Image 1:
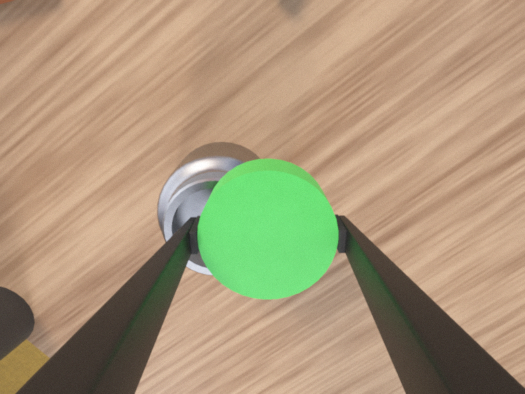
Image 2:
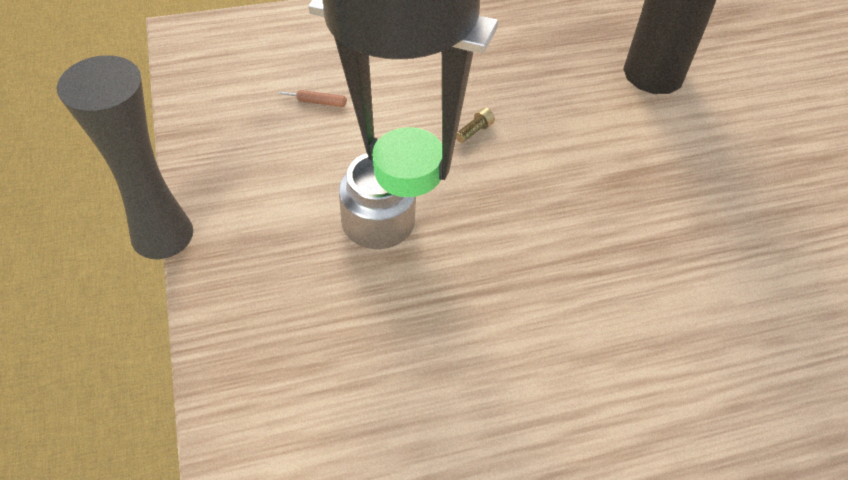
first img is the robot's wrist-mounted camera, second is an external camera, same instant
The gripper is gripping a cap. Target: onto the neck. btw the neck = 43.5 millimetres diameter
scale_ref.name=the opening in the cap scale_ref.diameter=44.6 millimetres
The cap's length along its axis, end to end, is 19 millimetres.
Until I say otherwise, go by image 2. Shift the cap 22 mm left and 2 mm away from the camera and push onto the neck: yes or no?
No. Tilt the cap's rear end 3° right, pivoting on its leading end. Then make that move, and guide it straight on.
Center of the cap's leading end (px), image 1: (267, 218)
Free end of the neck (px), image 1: (216, 230)
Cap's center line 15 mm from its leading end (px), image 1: (267, 234)
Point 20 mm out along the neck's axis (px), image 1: (211, 253)
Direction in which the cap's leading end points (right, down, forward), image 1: [0.01, -0.31, 0.95]
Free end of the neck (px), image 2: (377, 174)
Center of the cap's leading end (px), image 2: (408, 171)
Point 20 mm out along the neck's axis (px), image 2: (377, 154)
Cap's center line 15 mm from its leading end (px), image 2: (408, 156)
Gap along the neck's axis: 5 mm
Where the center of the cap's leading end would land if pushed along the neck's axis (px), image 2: (408, 176)
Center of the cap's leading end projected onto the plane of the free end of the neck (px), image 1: (266, 213)

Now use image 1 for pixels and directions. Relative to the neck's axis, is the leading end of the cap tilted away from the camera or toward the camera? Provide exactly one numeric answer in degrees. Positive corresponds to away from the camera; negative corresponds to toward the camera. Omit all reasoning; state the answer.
0
